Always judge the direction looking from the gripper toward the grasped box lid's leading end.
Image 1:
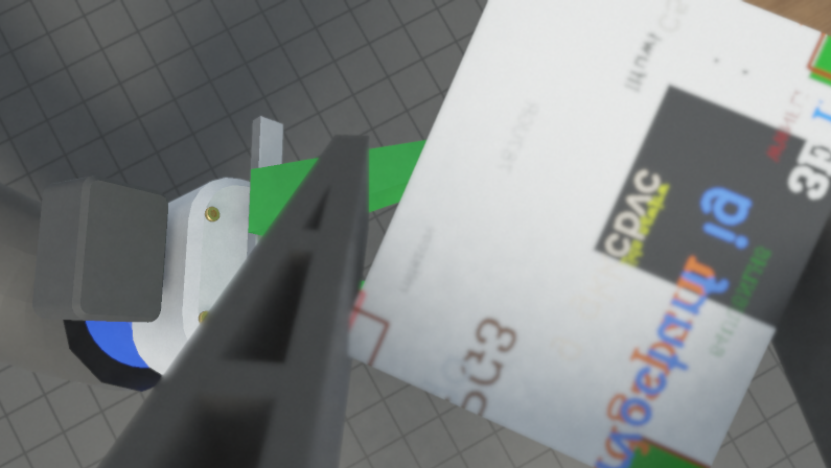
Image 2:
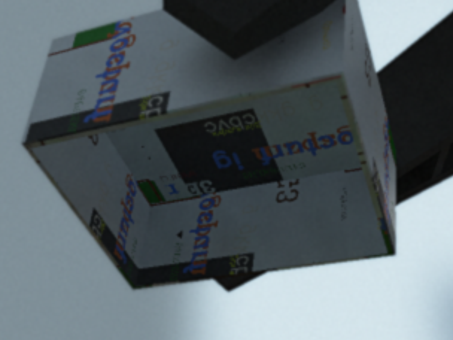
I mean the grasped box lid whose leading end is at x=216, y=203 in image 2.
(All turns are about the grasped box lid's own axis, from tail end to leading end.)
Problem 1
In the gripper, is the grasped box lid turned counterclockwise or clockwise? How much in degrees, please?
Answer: 20° clockwise
